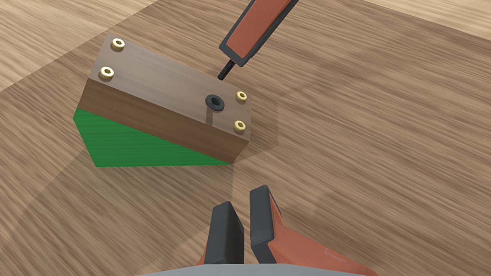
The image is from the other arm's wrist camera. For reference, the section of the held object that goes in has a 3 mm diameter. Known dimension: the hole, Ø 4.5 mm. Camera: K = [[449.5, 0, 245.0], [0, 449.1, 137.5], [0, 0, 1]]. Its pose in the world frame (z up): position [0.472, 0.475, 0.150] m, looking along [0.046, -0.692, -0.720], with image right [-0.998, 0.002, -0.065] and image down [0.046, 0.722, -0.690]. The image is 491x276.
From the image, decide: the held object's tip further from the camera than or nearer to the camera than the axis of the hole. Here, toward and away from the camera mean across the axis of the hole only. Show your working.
Tip at (220, 78), hole at (215, 101)
Gap along the axis ≈ 6.8 mm
Pushed straight in, it lands at (213, 88)
Its miss has a component of 9.1 px further from the camera
Scale that way ≈ 1.45 px/mm
Offset = 9.1 / 1.45 = 6.3 mm
Final answer: further
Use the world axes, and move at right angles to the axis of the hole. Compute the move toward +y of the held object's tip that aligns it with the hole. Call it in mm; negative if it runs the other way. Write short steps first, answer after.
Move to the right ≈ 3.9 mm, along [-0.80, 0.32, -0.51]
Move further from the camera ≈ -6.3 mm, along [-0.28, -0.95, -0.15]
y: 3.9 × 0.32 + -6.3 × -0.95 = 7.2 mm
Final answer: 7.2
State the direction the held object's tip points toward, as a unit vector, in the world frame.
[0.58, -0.05, -0.81]
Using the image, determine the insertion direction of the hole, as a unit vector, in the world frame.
[0.53, -0.02, -0.85]
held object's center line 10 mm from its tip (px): (232, 62)
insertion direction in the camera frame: [-0.47, 0.60, 0.65]
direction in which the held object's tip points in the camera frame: [-0.53, 0.55, 0.65]
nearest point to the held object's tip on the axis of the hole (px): (223, 90)
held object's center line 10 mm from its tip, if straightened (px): (230, 61)
